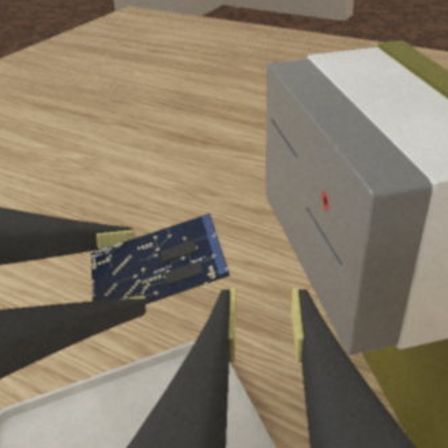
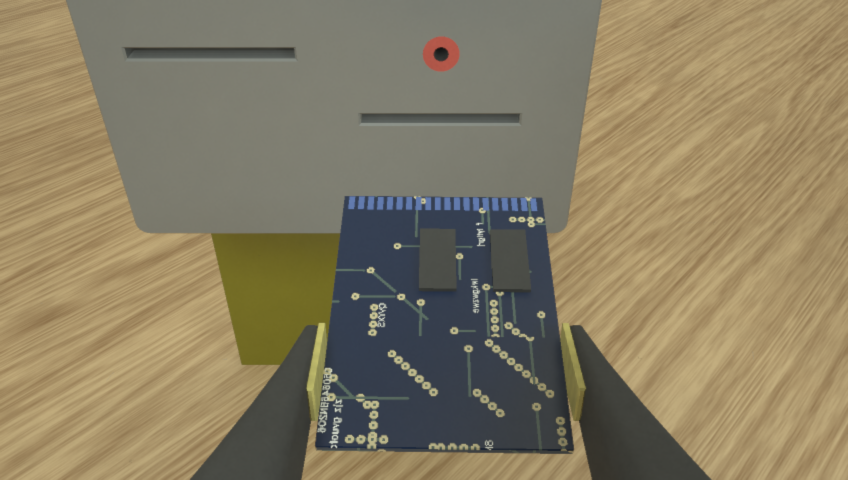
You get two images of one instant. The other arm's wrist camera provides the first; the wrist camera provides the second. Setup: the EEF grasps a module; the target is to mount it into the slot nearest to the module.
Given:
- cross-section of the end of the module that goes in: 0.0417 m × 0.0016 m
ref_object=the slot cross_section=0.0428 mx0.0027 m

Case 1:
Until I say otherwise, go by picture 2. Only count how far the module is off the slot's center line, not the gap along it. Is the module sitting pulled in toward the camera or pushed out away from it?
Pulled in toward the camera, 6.2 mm.
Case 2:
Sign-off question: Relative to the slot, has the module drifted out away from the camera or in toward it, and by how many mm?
In toward the camera, 6.2 mm
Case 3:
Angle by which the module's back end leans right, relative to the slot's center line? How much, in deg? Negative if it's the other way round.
-1
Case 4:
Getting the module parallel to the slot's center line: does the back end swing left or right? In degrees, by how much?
1° right
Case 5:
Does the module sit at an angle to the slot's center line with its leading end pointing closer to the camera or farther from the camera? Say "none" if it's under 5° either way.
Closer
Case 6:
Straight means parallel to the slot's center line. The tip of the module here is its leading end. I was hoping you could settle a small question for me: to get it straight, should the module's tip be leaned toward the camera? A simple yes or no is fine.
No
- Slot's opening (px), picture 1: (322,235)
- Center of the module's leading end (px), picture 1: (219,242)
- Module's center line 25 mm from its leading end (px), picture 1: (162,261)
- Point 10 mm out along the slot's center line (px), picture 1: (301,239)
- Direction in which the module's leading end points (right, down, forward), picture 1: [0.95, -0.32, 0.05]
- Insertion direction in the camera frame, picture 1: [0.97, -0.17, 0.19]
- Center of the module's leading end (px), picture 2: (443,198)
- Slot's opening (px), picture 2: (440,119)
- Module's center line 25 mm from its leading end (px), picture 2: (443,294)
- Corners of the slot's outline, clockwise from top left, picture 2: (360,114), (520,114), (519,123), (360,123)
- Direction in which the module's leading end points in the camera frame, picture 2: [0.02, -0.77, 0.64]
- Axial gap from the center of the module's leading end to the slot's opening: 46.5 mm
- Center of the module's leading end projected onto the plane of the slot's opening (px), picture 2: (439,98)
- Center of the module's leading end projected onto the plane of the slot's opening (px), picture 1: (323,223)
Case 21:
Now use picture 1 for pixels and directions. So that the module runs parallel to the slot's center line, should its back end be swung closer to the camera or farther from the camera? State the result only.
Closer
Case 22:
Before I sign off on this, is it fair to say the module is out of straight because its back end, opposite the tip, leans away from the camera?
Yes
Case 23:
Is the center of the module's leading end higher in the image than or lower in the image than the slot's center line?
Higher
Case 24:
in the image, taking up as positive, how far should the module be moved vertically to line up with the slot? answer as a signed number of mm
-4.9 mm
